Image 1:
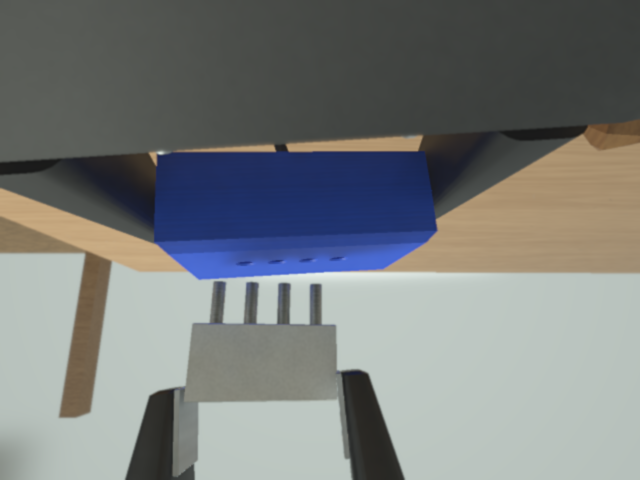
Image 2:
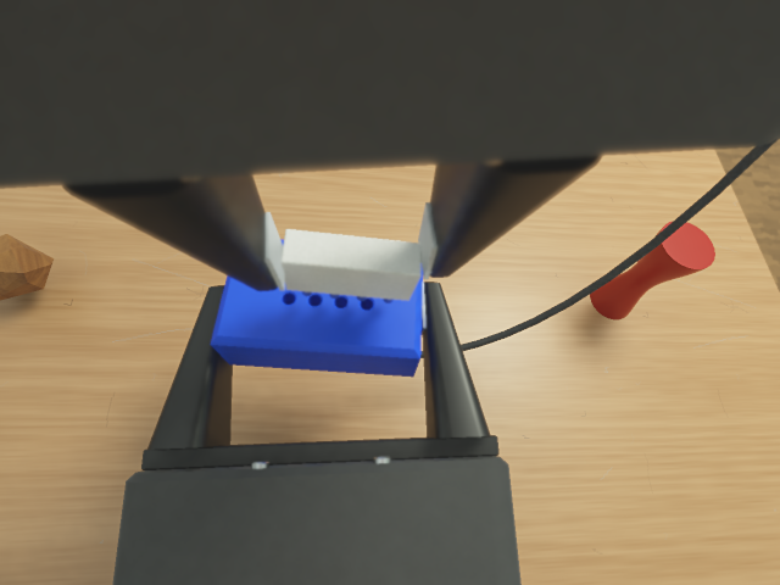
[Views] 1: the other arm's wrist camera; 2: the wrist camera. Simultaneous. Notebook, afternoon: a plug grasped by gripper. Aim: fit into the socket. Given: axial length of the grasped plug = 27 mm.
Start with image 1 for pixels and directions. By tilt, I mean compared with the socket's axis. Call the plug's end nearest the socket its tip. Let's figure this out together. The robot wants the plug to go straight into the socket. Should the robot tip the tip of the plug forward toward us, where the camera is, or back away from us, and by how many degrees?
Forward toward us, 3 degrees.
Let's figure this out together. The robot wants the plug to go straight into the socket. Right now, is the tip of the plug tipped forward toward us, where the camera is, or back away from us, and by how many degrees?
Back away from us, 3 degrees.
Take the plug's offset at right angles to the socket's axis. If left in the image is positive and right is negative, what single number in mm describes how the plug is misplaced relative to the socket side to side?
+6.5 mm
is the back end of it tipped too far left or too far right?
left
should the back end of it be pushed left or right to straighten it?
right
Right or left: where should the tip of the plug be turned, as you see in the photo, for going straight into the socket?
left
